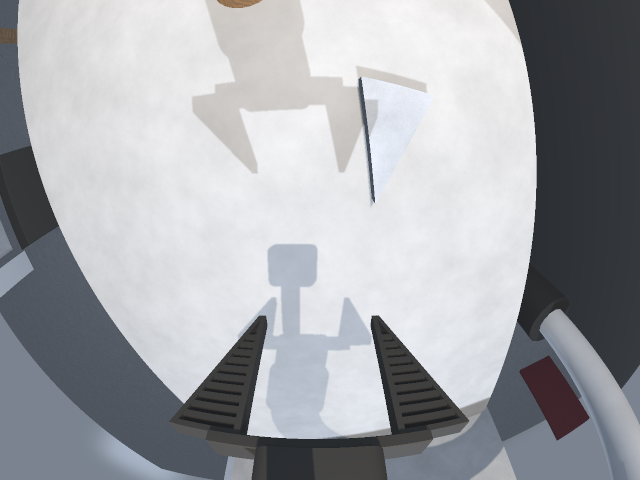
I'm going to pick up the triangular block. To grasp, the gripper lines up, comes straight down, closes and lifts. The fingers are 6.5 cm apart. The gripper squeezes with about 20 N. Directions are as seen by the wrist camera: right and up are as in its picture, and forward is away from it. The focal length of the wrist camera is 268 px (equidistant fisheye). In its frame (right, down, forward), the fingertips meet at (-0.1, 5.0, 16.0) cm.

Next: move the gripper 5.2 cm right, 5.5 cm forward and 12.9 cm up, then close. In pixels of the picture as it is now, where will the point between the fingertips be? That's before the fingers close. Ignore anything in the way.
(380, 147)

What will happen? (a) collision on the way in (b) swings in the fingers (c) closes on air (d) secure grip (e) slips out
d
